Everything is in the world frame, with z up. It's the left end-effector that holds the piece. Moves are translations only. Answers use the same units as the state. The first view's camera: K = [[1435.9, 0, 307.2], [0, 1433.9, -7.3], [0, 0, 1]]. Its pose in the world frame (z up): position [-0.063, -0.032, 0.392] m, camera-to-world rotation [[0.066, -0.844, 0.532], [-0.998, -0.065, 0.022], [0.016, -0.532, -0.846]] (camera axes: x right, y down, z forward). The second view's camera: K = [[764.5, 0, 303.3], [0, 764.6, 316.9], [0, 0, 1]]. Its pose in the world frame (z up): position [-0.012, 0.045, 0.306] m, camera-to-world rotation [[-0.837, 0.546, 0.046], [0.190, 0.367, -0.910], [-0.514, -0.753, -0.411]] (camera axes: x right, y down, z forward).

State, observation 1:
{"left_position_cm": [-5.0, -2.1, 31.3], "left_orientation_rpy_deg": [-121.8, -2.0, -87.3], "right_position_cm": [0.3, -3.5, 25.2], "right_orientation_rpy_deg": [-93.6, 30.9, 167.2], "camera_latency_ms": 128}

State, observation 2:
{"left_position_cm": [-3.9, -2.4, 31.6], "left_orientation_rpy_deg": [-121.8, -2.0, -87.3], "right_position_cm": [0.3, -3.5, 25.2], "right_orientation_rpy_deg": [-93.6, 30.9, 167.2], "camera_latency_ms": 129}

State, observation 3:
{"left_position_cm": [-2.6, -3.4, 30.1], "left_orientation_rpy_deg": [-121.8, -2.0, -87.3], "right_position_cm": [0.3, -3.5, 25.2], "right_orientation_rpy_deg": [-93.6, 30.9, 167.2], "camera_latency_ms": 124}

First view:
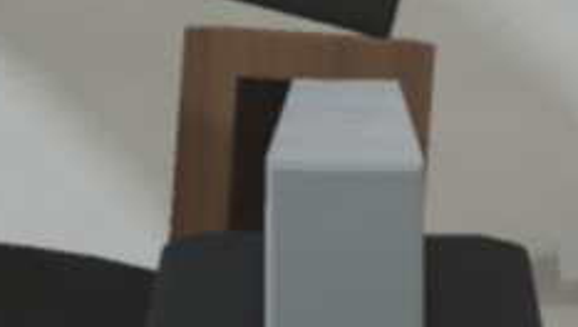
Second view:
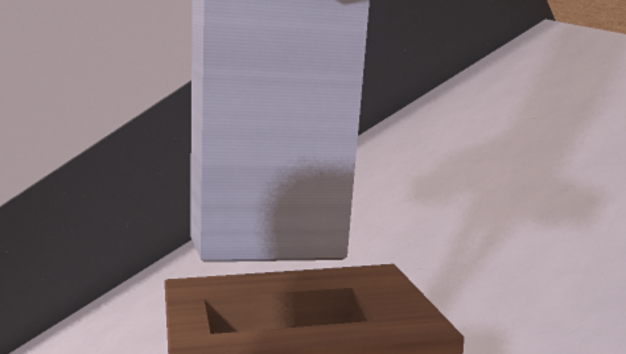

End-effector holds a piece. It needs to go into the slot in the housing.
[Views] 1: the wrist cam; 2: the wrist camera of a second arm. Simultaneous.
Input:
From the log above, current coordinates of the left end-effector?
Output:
[-2.6, -3.4, 30.1]
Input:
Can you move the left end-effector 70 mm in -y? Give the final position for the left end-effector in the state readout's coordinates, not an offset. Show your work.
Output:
Now at [-2.6, -3.4, 30.1]
Move by [0.0, -7.0, 0.0]
x: -2.6 + 0.0 = -2.6
y: -3.4 - 7.0 = -10.4
z: 30.1 + 0.0 = 30.1
Final answer: [-2.6, -10.4, 30.1]
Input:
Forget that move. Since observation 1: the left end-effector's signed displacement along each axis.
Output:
[2.4, -1.3, -1.2]
